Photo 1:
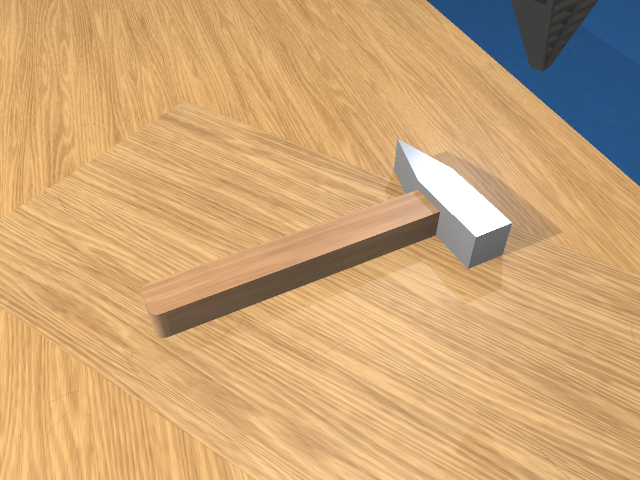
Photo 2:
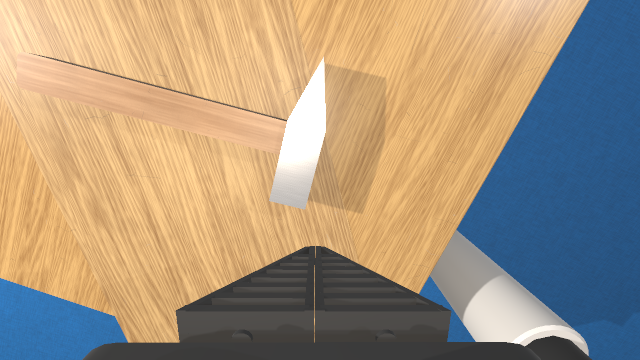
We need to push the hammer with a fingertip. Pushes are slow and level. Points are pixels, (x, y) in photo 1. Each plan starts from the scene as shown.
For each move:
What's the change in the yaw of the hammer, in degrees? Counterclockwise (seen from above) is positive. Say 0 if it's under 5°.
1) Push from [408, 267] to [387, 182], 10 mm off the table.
-65
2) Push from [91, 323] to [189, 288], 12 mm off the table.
0
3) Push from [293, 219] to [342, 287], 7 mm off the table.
29
